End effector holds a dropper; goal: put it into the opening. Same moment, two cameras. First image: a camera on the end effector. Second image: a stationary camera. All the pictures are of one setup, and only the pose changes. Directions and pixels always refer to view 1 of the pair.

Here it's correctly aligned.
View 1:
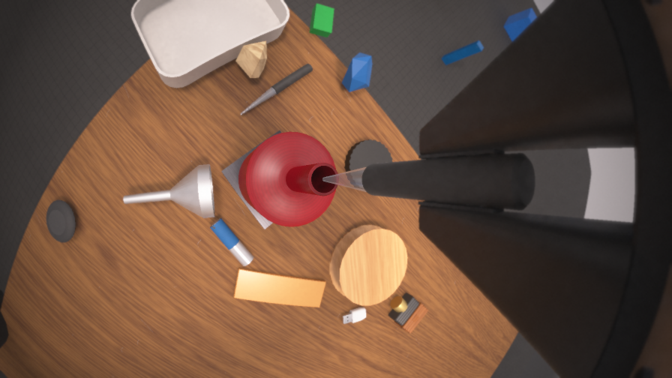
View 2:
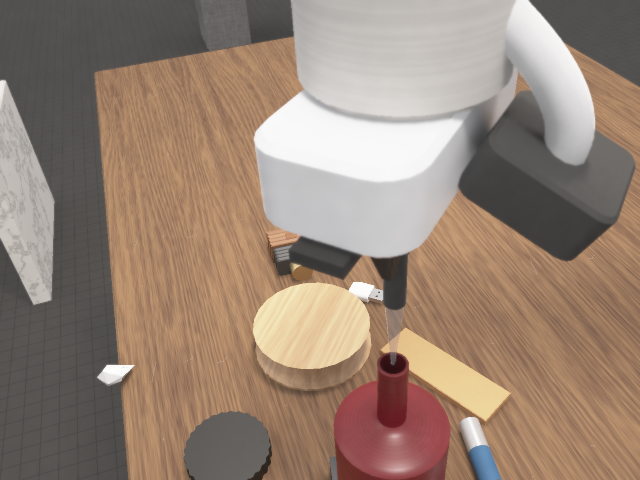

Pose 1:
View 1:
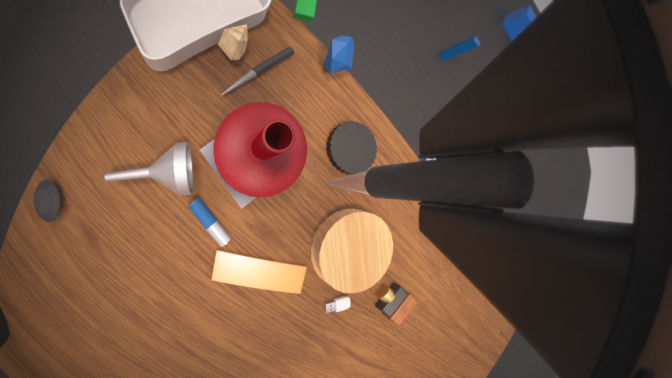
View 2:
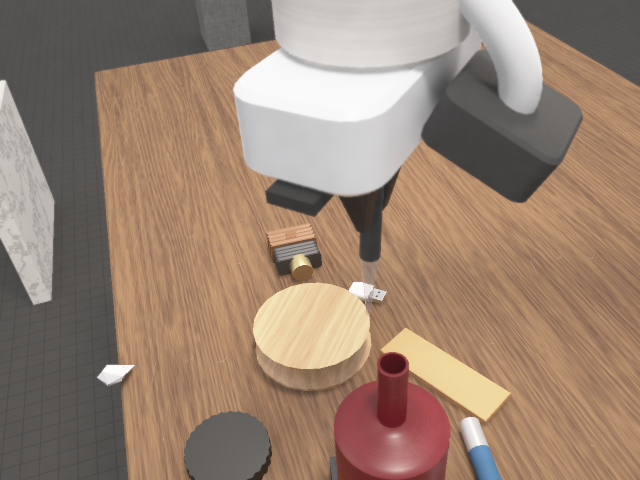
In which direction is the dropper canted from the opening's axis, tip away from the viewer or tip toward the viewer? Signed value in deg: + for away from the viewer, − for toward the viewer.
2
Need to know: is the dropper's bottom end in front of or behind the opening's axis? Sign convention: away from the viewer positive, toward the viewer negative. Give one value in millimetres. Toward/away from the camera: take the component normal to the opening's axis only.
18.1
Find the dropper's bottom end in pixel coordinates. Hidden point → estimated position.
(330, 183)

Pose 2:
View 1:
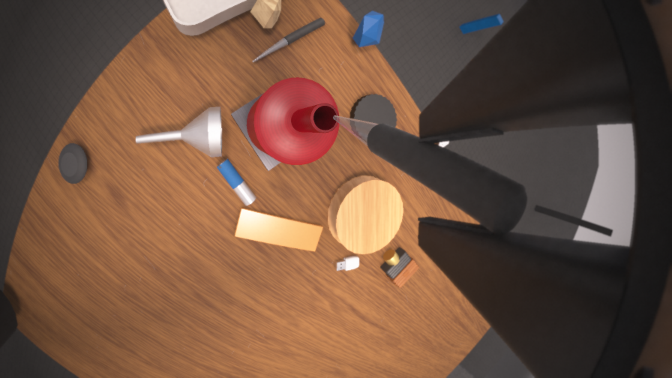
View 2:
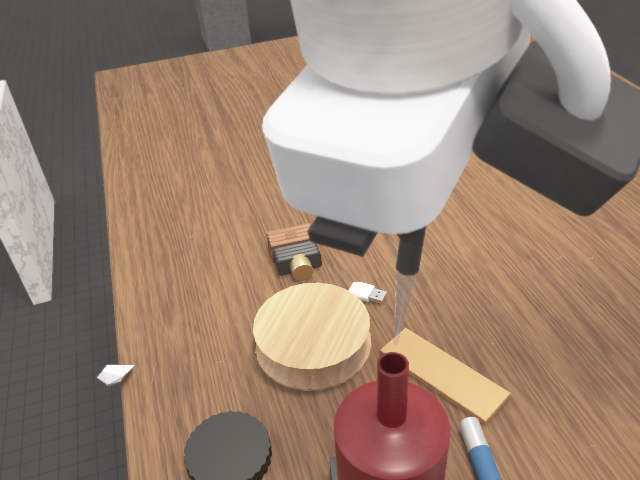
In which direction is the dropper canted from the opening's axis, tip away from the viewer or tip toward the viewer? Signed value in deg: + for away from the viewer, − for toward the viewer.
4
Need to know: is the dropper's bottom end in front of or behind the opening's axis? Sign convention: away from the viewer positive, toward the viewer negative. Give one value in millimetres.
-0.9
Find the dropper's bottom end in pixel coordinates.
(334, 117)

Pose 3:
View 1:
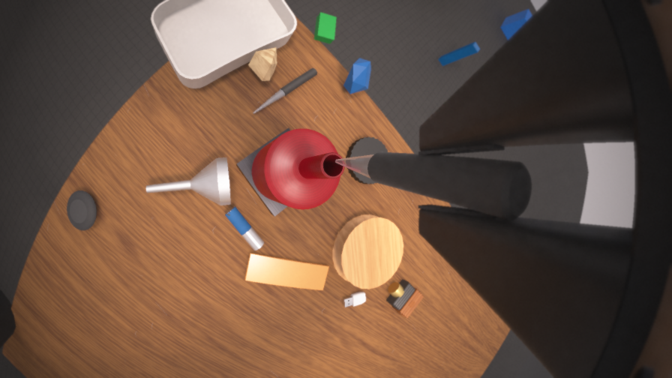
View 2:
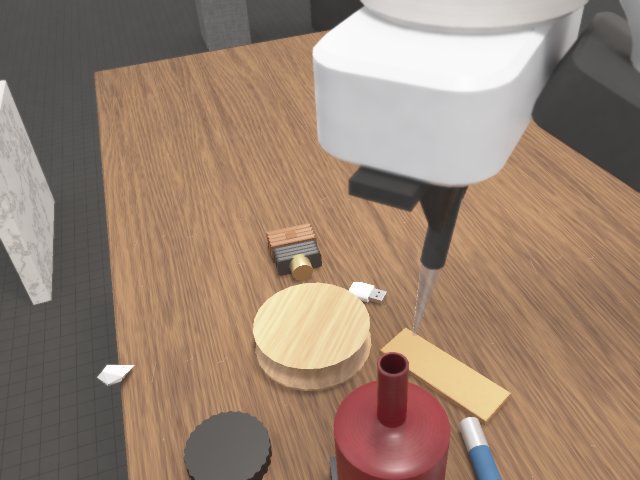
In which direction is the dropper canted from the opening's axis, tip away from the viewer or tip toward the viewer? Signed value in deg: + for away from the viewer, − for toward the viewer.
7
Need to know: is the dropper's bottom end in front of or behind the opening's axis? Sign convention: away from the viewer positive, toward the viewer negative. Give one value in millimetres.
-10.1
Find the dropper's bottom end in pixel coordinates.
(337, 161)

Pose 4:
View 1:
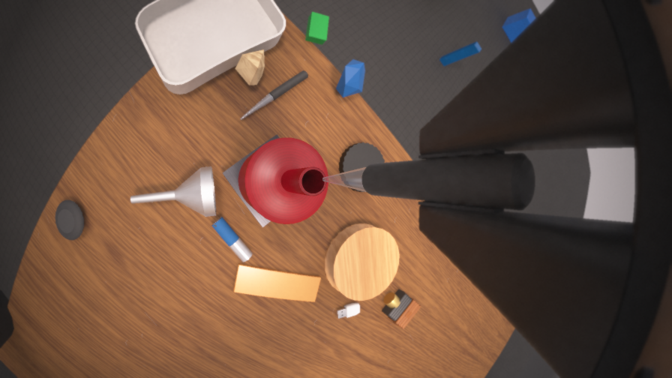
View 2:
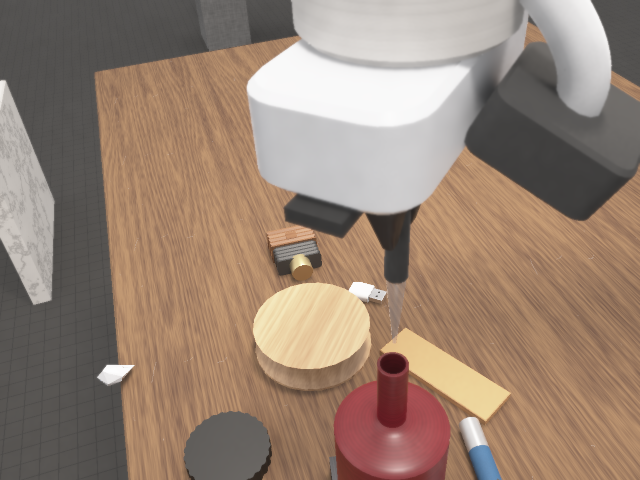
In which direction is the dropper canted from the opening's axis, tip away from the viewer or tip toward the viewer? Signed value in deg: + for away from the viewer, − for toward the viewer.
0
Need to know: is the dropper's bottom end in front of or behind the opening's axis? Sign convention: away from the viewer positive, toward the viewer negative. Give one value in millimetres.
-1.0
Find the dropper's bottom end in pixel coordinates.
(324, 179)

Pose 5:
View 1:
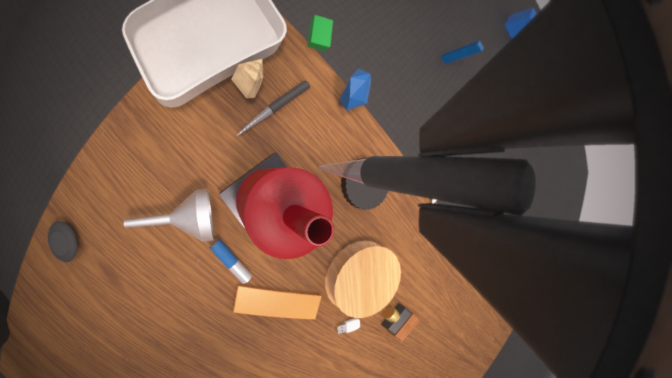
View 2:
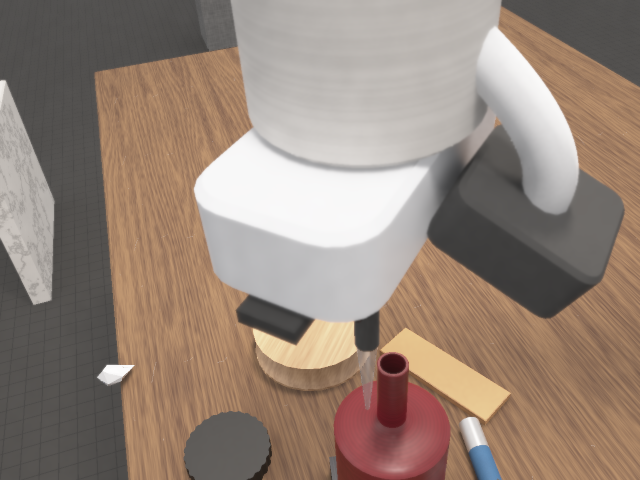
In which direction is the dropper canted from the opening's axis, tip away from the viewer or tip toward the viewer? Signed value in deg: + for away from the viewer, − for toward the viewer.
-1
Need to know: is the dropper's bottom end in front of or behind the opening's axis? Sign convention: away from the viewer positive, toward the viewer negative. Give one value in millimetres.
-9.5
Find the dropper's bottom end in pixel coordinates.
(320, 167)
